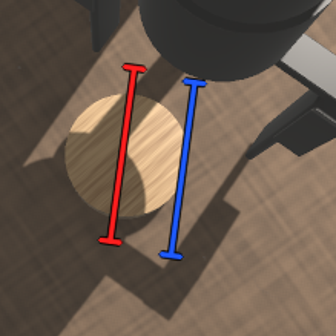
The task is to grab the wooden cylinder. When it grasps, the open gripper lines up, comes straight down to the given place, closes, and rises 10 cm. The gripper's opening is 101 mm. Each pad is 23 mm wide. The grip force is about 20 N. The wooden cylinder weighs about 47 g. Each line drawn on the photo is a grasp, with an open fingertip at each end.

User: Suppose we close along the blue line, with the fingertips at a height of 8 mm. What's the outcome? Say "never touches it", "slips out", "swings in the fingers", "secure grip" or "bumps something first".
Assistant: slips out
